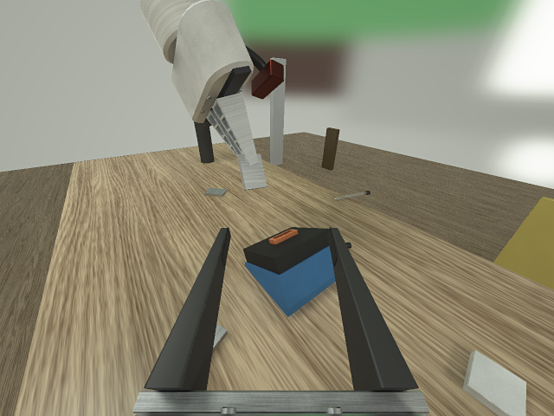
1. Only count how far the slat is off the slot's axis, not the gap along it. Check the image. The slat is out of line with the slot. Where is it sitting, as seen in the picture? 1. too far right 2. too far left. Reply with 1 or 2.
2

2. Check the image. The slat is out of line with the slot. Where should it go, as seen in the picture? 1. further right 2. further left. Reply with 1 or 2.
1

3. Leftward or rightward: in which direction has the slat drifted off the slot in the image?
Leftward

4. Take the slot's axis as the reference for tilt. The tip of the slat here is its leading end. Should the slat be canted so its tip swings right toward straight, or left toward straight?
Right

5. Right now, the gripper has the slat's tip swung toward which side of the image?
Left

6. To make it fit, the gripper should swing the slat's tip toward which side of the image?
Right

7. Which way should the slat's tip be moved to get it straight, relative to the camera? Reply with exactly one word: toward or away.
away

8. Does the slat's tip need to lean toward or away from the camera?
It needs to lean away from the camera.
